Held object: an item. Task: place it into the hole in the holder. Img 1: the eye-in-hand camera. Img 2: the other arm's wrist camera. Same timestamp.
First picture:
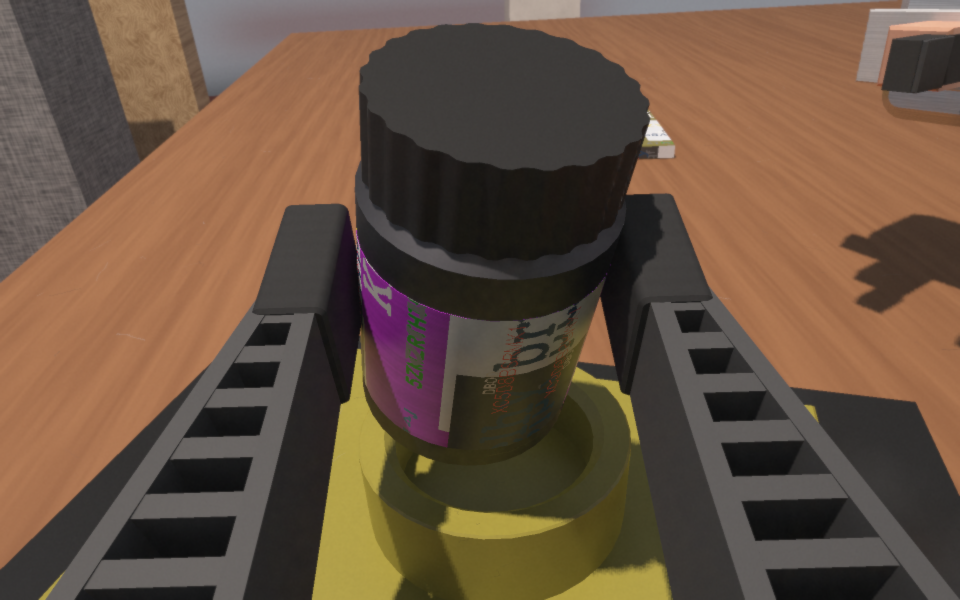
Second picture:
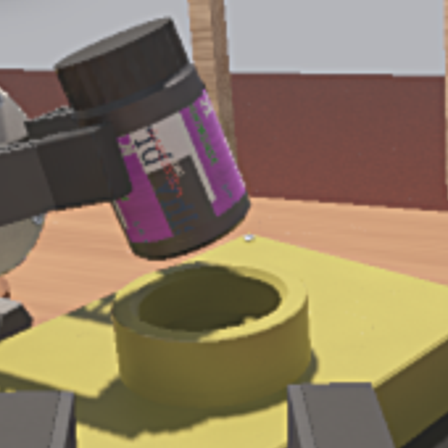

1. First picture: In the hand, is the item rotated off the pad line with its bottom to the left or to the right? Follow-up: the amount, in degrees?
Left, 7°
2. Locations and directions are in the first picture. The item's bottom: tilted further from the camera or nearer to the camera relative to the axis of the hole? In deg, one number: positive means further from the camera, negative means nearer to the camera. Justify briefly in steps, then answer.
If it were straight, the item would be seen about 52° from end-on
It's seen about 37° from end-on
Its top leans 52 - 37 = 15° nearer to the camera, so its bottom points further from the camera
So: 15
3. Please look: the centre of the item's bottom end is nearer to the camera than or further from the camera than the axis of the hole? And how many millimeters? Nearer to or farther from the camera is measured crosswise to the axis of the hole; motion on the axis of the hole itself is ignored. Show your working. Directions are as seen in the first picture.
The first picture: bottom at (464, 382), hole at (493, 426)
The second picture: bottom at (193, 232), hole at (209, 295)
Let g be the gap along the axis, d the offset away from the first picture's camera, and s the offset to the right in the first picture
s ≈ -5.0 mm
In the first picture it looks 7.8 mm out along the axis: 0.74 g + 0.67 d + 0.02 s = 7.8
In the second picture it looks 17.7 mm out along the axis: 0.92 g - 0.21 d - 0.35 s = 17.7
Solving: g = 16.0 mm, d = -5.9 mm
So: Nearer, 5.9 mm
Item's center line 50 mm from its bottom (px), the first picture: (499, 136)
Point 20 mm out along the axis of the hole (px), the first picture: (490, 343)
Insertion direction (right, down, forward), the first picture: [0.04, 0.86, 0.51]
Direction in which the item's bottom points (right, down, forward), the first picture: [-0.10, 0.69, 0.71]
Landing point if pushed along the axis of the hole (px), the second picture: (198, 286)
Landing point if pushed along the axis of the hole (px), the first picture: (468, 448)
